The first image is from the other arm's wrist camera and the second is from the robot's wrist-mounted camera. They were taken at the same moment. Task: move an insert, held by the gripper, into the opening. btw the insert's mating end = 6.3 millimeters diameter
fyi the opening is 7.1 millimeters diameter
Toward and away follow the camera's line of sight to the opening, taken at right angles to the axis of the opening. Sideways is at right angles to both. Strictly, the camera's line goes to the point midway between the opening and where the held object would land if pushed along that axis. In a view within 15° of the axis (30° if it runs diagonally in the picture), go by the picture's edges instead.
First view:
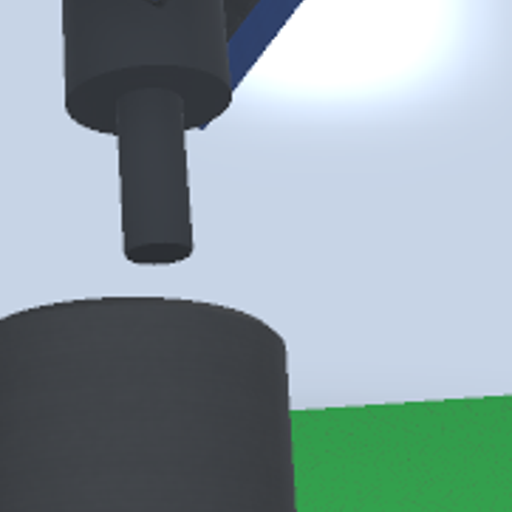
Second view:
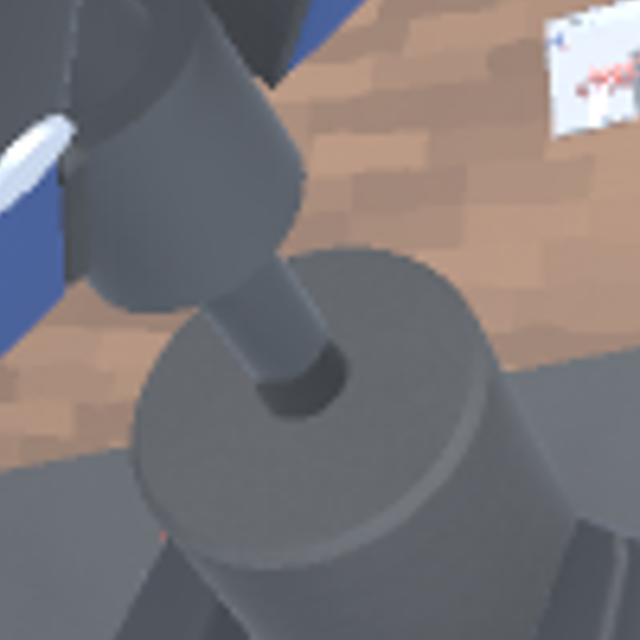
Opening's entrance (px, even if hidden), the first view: [121, 348]
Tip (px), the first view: [158, 254]
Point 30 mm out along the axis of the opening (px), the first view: [119, 46]
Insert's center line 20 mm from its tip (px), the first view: [145, 55]
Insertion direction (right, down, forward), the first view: [0.02, 0.87, -0.49]
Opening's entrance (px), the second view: [302, 378]
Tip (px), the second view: [286, 345]
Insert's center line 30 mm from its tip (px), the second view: [79, 57]
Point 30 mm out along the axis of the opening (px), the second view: [130, 113]
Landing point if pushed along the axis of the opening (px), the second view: [327, 409]
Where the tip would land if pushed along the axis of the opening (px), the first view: [160, 342]
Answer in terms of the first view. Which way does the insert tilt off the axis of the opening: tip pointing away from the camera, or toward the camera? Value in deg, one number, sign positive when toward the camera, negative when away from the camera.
-1
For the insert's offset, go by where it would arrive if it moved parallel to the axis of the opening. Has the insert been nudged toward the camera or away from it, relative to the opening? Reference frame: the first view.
Toward it
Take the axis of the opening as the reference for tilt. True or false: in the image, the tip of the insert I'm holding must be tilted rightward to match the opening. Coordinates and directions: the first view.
False
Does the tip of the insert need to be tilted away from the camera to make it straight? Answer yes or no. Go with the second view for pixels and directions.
yes
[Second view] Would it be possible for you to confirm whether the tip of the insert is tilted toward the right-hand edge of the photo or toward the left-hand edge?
It is tilted toward the right-hand edge.
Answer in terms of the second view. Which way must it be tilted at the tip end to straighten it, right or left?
left
